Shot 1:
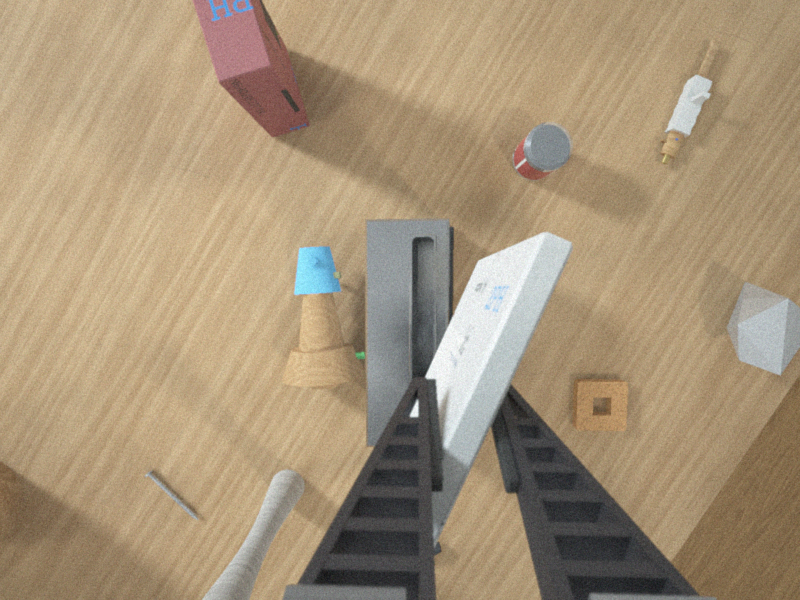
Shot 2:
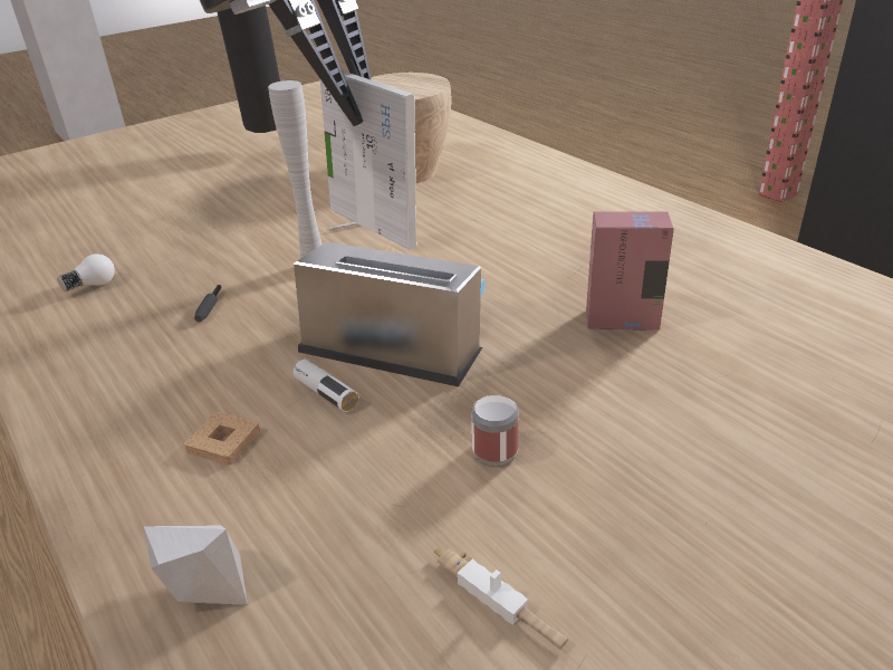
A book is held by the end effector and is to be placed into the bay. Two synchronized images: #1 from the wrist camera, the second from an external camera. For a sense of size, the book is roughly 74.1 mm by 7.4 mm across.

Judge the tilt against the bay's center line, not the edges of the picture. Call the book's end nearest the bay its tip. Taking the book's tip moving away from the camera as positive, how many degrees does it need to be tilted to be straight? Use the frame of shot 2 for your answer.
-6°
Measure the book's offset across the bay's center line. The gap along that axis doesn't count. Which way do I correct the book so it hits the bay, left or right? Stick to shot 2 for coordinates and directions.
right
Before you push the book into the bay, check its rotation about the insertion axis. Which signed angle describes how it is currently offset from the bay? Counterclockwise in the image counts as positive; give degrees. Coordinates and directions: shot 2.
-24°
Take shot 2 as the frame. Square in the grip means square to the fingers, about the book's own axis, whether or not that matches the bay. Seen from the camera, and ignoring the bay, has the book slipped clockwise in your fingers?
Yes
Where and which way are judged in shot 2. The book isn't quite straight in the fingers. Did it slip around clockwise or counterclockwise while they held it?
It slipped around clockwise, 24 degrees.
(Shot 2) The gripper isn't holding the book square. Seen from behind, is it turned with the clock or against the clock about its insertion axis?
It's turned with the clock.
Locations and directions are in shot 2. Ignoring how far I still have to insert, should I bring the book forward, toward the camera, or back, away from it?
I should bring it back.
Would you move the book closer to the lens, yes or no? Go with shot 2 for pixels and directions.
No
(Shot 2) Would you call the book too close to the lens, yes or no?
Yes
